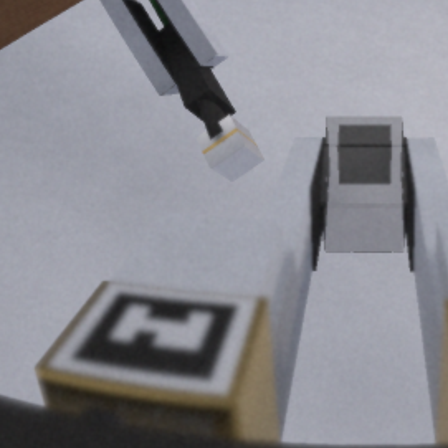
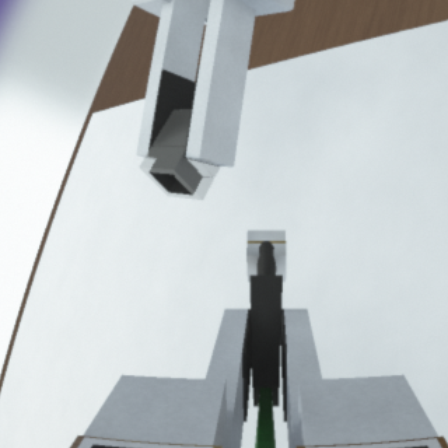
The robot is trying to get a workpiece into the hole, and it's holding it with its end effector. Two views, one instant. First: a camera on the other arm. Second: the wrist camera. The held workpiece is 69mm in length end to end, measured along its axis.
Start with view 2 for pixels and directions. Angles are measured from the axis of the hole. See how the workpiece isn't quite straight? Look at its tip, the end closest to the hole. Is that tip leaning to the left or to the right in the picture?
Left

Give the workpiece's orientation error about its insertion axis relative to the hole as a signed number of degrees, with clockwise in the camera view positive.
25°

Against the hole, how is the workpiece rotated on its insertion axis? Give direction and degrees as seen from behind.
Clockwise 25°

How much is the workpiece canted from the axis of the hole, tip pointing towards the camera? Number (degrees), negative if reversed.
-29

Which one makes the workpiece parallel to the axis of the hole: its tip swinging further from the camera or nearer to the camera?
nearer

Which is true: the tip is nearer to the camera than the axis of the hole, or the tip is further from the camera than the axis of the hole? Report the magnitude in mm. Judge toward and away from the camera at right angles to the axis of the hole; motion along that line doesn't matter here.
nearer, 11 mm

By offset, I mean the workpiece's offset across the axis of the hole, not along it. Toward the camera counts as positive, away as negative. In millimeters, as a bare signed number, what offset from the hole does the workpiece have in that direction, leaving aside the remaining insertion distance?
11
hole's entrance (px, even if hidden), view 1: [365, 143]
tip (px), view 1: [238, 164]
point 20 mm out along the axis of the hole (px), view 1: [365, 83]
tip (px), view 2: [266, 242]
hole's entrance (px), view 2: [170, 183]
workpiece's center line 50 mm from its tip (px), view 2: [265, 398]
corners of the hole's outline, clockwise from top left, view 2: [148, 172], [172, 174], [193, 195], [168, 192]
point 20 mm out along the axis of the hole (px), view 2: [140, 239]
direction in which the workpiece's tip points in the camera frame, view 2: [0.00, -0.55, 0.84]
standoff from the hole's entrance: 7 mm
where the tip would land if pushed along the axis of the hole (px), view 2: [276, 222]
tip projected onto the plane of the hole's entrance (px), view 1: [233, 186]

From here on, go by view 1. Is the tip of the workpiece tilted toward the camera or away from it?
away
